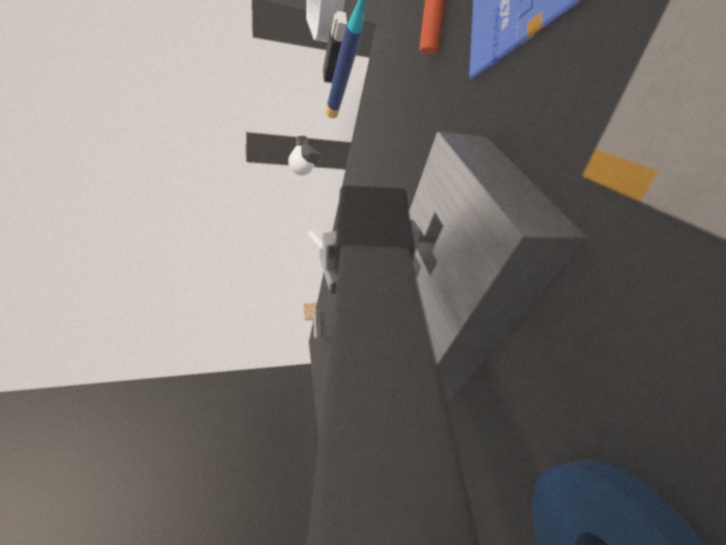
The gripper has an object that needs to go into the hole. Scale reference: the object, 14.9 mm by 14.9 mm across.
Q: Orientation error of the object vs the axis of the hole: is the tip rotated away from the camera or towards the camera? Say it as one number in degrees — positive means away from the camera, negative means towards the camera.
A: -1
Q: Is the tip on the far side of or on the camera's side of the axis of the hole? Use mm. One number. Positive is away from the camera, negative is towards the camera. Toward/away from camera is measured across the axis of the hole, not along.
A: -1.3
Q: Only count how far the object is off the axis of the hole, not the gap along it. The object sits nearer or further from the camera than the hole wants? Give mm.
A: Nearer, 1.3 mm.
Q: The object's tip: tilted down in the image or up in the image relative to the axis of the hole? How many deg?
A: 9 deg up
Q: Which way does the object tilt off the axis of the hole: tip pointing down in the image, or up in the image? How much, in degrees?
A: 9 deg up
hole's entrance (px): (429, 239)
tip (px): (414, 243)
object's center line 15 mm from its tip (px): (368, 251)
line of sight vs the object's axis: 66 deg
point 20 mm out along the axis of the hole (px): (370, 238)
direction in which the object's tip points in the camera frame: [0.95, -0.18, 0.25]
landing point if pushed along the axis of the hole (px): (431, 243)
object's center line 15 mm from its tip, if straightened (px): (368, 242)
